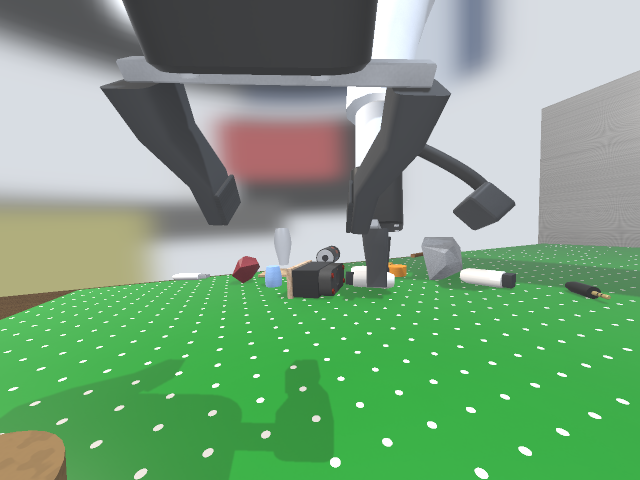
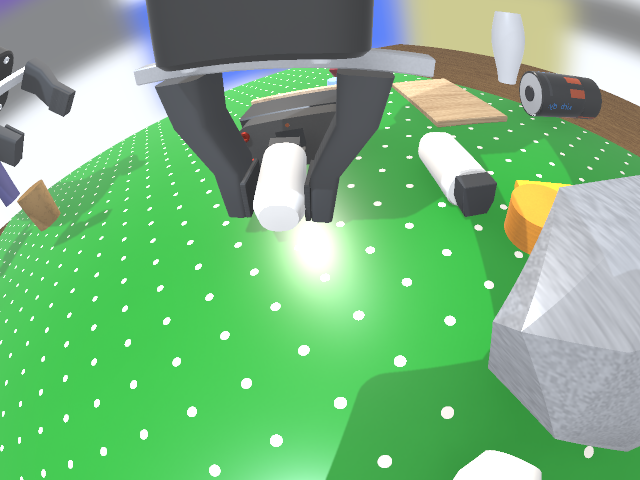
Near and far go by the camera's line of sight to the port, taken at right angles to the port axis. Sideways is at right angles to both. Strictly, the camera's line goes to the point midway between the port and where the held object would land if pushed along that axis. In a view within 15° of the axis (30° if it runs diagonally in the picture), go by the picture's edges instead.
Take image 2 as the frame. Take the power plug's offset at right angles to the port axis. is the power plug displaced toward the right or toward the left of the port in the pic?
toward the left

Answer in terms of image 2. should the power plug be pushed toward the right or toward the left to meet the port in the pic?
toward the right

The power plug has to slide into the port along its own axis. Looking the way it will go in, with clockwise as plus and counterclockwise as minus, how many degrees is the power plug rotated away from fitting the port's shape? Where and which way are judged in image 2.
+10.7°

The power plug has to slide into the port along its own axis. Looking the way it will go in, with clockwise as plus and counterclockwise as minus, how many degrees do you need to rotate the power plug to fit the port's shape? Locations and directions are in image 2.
-10.7°

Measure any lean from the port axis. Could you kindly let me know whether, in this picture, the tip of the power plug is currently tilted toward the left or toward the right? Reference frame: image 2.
The tip is tilted toward the left.

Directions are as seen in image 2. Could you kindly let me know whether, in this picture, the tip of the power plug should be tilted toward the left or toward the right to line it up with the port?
The tip should be tilted toward the right.
